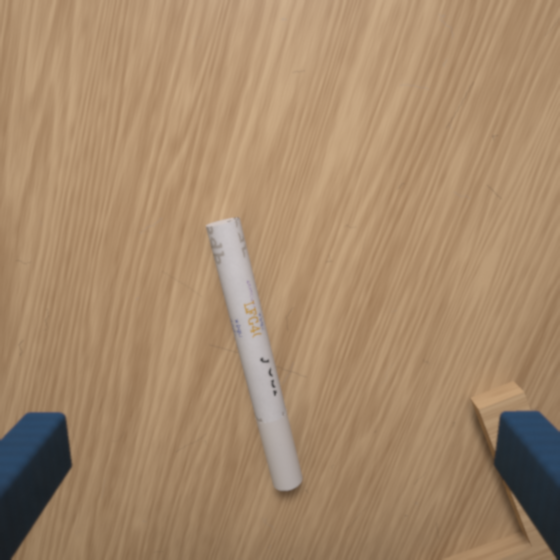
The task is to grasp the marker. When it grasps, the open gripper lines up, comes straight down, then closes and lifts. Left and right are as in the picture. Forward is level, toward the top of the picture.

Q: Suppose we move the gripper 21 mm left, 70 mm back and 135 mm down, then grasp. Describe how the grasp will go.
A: It's held firmly, and lifts cleanly.

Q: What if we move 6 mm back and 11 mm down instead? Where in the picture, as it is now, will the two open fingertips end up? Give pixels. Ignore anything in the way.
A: (92, 436) and (472, 435)

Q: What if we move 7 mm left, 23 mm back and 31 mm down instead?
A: (101, 450) and (416, 449)

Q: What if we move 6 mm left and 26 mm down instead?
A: (86, 383) and (429, 382)

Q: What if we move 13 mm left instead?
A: (10, 440) and (435, 439)

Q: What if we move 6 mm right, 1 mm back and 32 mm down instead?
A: (139, 376) and (467, 375)

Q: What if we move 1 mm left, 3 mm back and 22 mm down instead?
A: (101, 402) and (451, 401)
